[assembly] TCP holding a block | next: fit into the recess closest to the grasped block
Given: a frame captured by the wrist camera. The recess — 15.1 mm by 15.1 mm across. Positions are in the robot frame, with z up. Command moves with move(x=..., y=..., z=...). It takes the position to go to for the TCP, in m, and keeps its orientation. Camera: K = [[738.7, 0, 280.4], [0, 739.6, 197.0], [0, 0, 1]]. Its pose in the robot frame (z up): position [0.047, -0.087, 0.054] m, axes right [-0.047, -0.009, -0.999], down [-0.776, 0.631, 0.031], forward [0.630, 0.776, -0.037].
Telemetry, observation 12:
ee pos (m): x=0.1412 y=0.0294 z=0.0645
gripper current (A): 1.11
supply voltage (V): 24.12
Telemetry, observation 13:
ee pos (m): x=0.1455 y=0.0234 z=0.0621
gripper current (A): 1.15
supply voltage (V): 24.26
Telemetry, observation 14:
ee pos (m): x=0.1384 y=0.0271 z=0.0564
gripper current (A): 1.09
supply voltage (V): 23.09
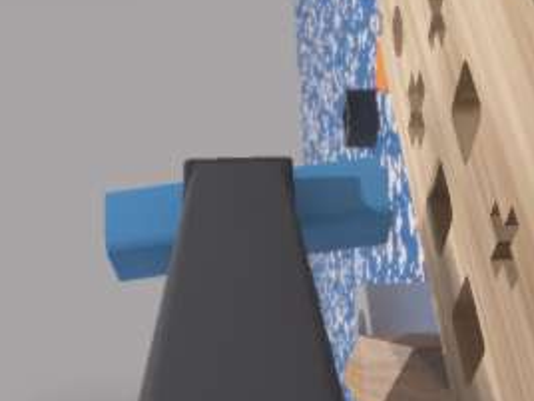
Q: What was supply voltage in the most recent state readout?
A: 23.09 V
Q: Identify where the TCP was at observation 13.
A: x=0.1455 y=0.0234 z=0.0621
